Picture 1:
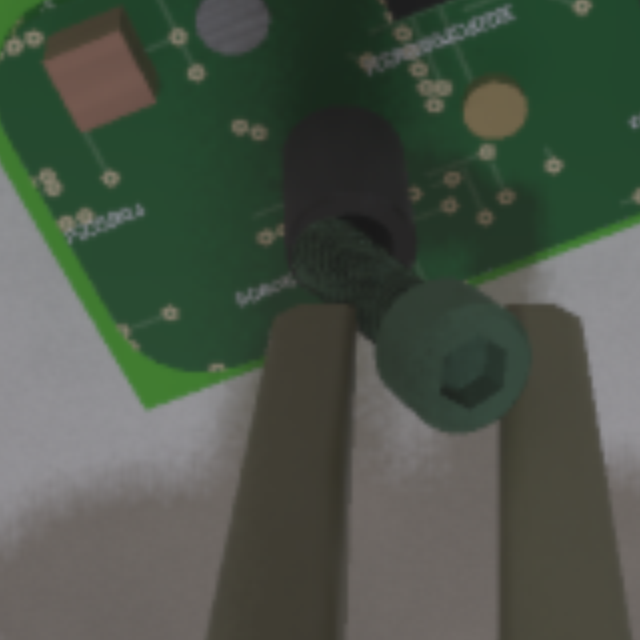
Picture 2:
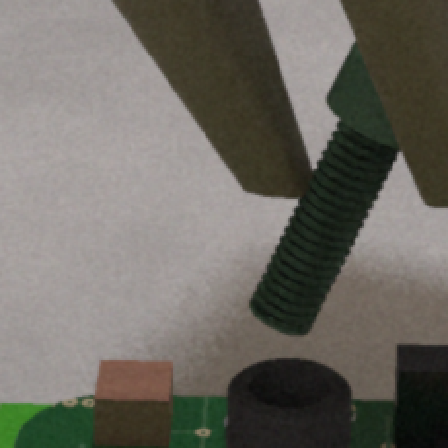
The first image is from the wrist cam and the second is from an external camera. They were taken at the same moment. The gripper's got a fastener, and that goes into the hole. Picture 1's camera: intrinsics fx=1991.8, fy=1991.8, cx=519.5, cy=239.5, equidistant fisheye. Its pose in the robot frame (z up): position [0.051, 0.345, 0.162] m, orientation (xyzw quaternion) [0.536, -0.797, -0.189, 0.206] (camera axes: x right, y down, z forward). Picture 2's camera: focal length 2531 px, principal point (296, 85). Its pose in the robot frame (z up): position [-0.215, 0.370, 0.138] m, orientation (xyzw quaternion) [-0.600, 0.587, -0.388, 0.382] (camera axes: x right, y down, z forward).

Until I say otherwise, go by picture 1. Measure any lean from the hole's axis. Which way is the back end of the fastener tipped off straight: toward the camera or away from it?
The back end is tipped toward the camera.
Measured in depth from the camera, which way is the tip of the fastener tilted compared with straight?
Away from the camera
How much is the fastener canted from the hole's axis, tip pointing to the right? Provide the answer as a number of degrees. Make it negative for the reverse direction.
-21
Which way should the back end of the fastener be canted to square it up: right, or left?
It should be canted left.
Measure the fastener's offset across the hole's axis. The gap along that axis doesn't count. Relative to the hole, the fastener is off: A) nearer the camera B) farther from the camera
A
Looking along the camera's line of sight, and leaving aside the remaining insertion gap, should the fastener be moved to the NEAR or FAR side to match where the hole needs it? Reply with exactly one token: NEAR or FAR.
FAR
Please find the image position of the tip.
(325, 253)
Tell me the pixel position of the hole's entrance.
(351, 251)
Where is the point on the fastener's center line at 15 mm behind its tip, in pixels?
(406, 318)
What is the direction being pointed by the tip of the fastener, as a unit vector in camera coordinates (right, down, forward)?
[-0.46, -0.30, 0.83]
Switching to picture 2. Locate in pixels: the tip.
(278, 317)
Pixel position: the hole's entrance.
(289, 387)
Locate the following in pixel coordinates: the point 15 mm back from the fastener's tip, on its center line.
(352, 170)
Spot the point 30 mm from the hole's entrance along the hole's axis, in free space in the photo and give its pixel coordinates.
(295, 63)
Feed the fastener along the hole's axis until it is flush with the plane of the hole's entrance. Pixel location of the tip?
(278, 366)
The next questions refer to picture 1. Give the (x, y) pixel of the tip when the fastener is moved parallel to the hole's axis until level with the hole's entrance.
(323, 221)
